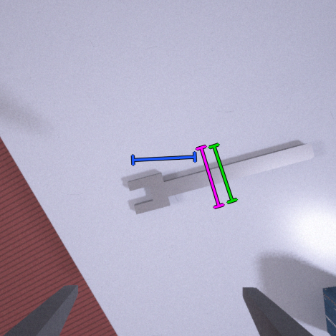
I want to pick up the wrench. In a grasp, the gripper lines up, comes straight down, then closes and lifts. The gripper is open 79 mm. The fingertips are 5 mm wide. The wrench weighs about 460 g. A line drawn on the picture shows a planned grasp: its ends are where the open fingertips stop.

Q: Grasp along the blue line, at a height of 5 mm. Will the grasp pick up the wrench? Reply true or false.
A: false
